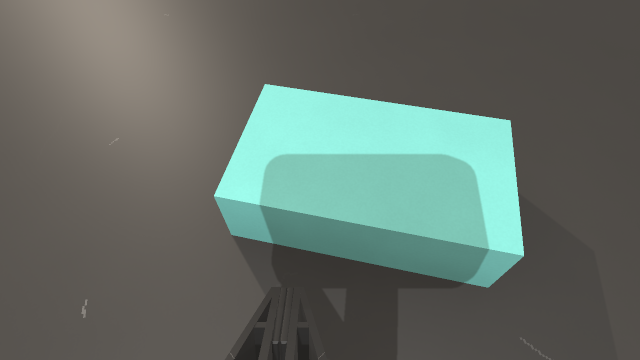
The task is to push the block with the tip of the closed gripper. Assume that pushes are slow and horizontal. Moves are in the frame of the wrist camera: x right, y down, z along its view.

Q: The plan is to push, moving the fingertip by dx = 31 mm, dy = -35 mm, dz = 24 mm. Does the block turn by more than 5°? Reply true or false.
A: true

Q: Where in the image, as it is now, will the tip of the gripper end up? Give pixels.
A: (379, 188)

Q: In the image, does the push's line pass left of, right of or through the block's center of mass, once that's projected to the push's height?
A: Right of it
